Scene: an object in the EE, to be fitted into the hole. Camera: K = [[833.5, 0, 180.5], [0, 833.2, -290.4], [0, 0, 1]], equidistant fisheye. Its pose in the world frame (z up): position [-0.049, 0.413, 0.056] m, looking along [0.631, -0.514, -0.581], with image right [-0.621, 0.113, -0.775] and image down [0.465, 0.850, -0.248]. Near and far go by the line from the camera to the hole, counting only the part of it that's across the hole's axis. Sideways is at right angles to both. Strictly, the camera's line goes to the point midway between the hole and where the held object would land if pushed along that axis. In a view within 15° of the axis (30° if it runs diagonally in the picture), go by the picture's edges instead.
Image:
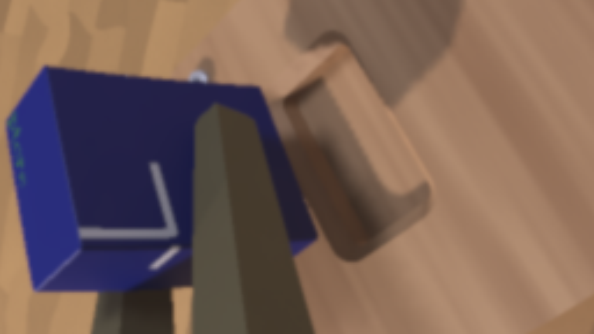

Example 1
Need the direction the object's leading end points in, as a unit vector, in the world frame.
[-0.11, 0.12, -0.99]
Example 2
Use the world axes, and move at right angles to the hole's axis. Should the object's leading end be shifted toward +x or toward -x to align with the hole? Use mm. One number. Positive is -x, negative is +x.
+5
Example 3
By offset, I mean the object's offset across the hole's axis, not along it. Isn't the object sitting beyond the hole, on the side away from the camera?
Yes
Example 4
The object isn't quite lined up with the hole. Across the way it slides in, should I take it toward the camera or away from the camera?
toward
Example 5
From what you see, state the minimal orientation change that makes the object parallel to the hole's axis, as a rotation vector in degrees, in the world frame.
[-7, -6, 0]
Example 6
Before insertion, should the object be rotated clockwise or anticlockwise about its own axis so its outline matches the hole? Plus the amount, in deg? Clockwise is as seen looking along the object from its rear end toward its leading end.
Clockwise, 1°
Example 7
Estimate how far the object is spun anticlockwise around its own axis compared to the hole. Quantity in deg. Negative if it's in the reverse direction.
+1
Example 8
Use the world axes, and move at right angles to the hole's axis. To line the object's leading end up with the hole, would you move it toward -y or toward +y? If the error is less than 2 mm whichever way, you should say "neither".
-y
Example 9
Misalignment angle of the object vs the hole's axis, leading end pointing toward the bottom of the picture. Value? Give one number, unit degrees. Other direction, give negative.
+7
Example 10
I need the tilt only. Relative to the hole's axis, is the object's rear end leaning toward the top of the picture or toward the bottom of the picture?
Up
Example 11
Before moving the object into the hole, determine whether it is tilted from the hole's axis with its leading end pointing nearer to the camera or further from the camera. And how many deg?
Nearer, 6°
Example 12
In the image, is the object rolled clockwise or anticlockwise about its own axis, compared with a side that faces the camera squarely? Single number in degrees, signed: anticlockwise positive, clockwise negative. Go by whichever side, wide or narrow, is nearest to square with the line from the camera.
+29
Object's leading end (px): (259, 183)
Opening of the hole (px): (341, 147)
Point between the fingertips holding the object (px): (180, 154)
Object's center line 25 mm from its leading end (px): (67, 180)
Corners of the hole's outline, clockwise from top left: (268, 102), (334, 41), (425, 196), (346, 251)
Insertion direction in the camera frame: [0.78, 0.25, 0.58]
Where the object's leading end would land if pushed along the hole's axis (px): (313, 173)
